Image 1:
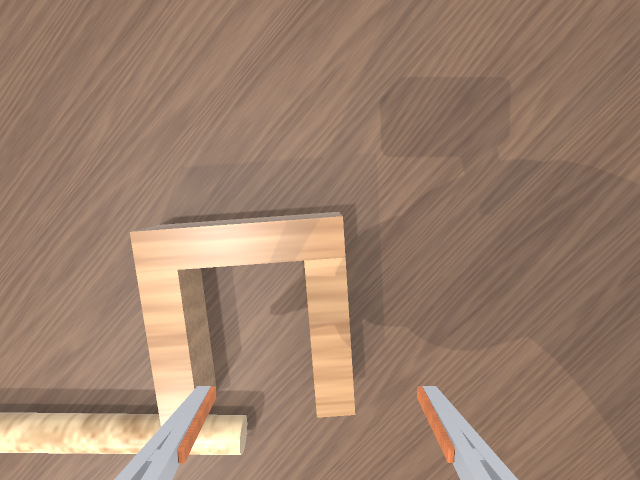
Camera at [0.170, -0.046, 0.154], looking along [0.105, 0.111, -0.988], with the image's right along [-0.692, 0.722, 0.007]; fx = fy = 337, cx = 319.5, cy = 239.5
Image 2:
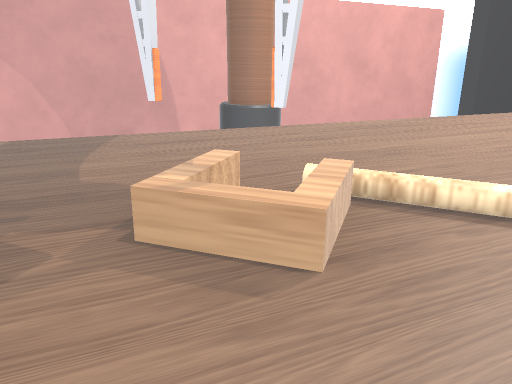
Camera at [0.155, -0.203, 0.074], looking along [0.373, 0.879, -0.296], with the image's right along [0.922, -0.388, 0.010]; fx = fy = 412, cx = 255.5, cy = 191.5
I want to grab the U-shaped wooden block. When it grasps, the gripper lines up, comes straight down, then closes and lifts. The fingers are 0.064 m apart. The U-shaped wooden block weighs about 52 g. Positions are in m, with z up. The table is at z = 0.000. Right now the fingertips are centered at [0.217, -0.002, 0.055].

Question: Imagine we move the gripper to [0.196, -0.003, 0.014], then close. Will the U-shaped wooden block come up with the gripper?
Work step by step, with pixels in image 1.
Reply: Open fingertips: [274, 300] and [422, 300]
Their height above the table: 0.014 m
Way in: clear.
The fingers overlap it by 0.011 m from their tips.
Width at the pads: 0.016 m
Once gripped, the pads press on it head-on.
Weight: about 52 g
Center of mass: [251, 299], 0.033 m horizontally from the middle of where it's gripped
The pads can hold that.
Answer: Yes
